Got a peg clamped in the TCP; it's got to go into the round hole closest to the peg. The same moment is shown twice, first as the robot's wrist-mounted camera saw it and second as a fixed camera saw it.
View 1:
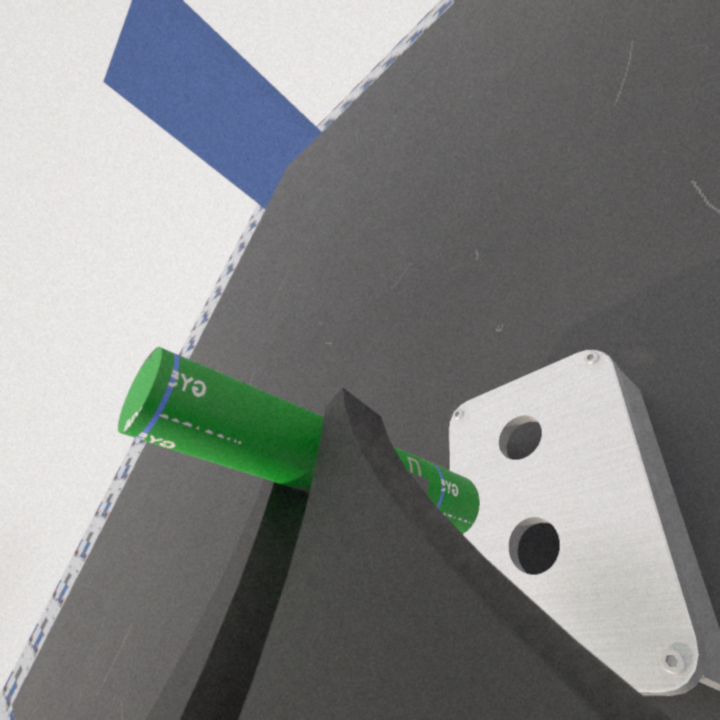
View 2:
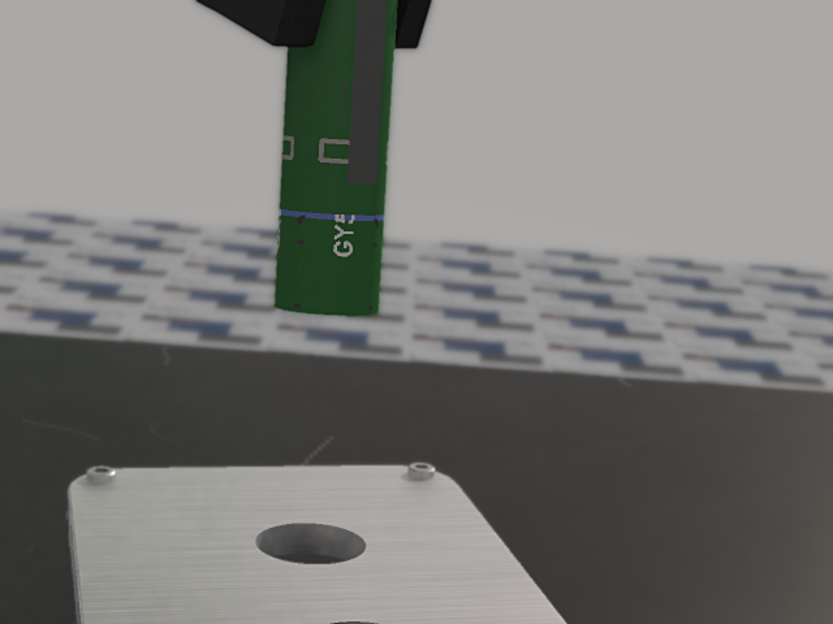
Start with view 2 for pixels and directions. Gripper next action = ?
Tilt the peg's back end 6° closer to the camera, pivoting on its tip. Shift the peg 0.9 mm closer to the camera. Then guide it straight in.

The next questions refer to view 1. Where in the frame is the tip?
[454, 505]

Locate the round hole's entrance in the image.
[533, 545]

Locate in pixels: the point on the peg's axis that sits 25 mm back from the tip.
[386, 480]

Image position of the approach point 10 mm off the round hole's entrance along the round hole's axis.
[514, 534]

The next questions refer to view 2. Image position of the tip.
[326, 309]

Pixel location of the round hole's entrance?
[310, 543]

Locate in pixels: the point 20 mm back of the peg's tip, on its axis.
[334, 174]

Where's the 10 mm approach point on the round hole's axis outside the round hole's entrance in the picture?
[314, 481]

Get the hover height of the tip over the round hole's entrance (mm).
36.5

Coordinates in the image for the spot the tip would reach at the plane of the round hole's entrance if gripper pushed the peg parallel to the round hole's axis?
[312, 540]

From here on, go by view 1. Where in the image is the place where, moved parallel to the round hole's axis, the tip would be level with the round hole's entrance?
[532, 548]

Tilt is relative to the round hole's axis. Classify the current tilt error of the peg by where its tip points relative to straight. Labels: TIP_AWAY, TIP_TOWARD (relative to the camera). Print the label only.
TIP_AWAY
